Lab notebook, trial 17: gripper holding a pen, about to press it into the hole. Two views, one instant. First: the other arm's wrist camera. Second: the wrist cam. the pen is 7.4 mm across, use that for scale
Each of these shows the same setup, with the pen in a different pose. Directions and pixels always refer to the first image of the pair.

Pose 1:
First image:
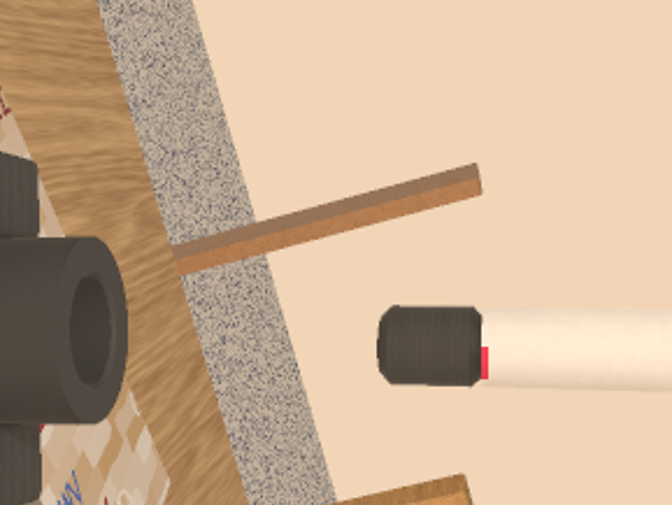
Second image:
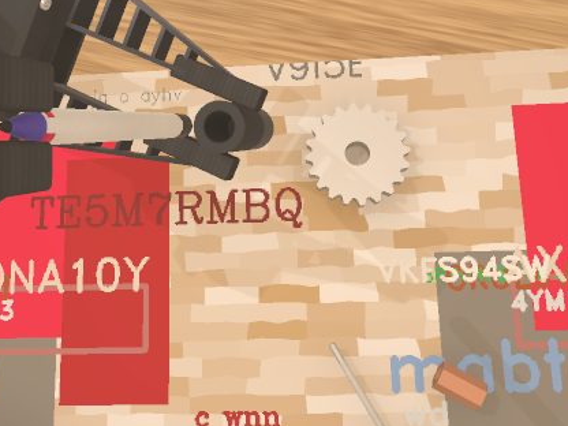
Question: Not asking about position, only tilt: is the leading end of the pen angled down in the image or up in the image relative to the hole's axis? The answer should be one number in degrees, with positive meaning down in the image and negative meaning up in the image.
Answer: -2
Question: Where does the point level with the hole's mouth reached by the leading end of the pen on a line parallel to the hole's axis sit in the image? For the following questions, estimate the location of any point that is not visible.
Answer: [79, 346]
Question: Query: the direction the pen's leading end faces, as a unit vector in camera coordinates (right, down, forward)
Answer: [-0.98, -0.02, 0.18]
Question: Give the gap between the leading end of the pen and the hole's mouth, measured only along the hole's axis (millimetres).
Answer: 29.9

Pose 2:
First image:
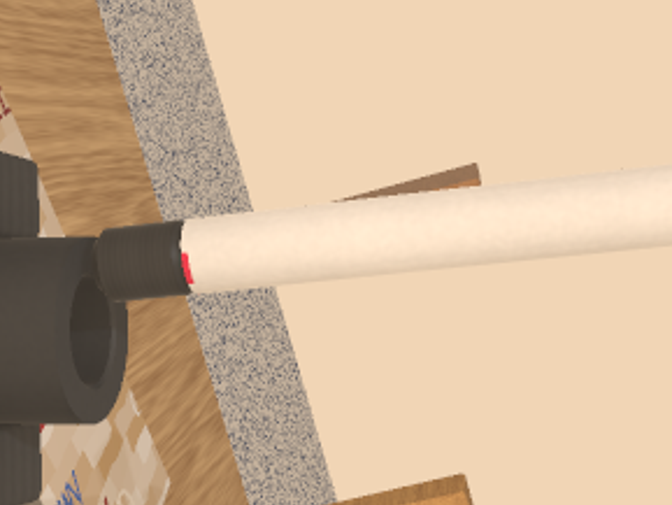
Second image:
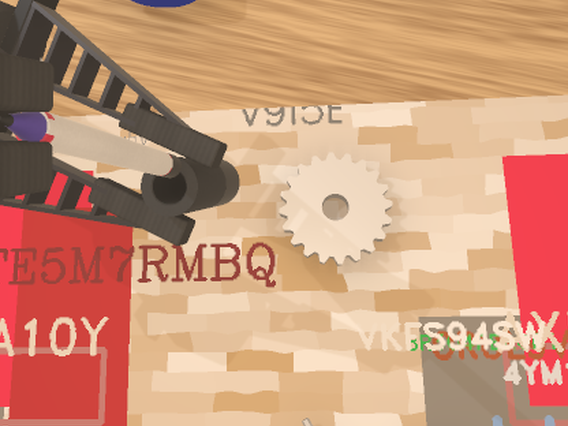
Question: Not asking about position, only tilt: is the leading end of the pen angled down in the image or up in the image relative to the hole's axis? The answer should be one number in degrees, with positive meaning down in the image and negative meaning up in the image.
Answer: 5
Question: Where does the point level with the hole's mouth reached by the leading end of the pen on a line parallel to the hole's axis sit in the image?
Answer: [88, 266]
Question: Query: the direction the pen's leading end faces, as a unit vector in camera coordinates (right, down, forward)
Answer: [-0.98, 0.09, 0.19]
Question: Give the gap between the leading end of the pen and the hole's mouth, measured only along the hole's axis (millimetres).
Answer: 1.6

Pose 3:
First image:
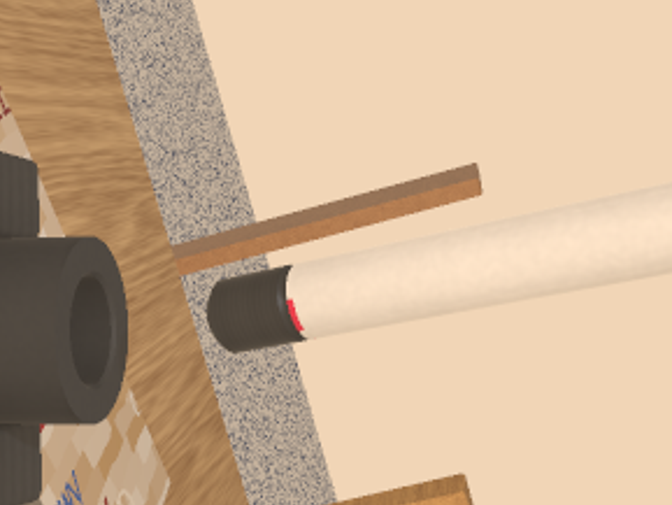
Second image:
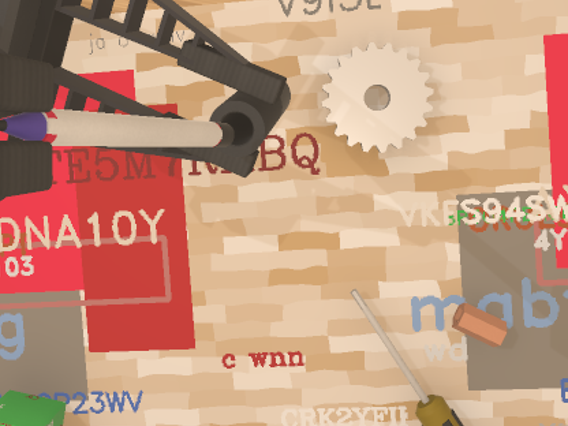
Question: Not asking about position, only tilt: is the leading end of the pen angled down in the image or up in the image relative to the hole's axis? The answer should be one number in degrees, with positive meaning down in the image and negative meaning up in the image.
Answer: 9
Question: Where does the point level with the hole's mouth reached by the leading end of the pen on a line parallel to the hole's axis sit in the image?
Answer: [90, 319]
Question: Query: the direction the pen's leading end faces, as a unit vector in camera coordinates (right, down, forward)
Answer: [-0.89, 0.16, 0.43]
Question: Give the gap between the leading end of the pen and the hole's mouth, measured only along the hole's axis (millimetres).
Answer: 13.6

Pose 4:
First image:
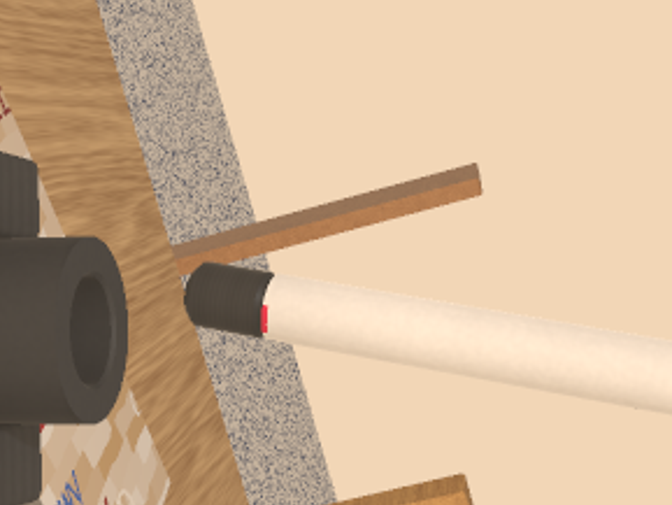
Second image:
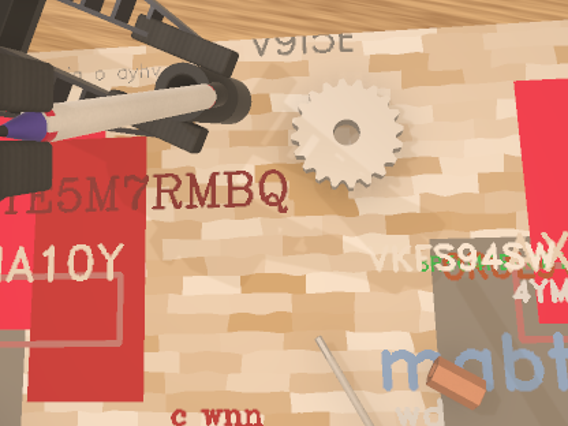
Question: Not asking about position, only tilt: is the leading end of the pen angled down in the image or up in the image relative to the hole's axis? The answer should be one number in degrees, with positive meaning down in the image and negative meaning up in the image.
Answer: -10
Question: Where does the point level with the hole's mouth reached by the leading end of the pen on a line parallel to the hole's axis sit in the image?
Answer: [140, 293]
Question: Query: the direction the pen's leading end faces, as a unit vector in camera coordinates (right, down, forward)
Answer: [-0.95, -0.17, 0.25]
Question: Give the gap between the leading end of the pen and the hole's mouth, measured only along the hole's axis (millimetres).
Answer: 6.4
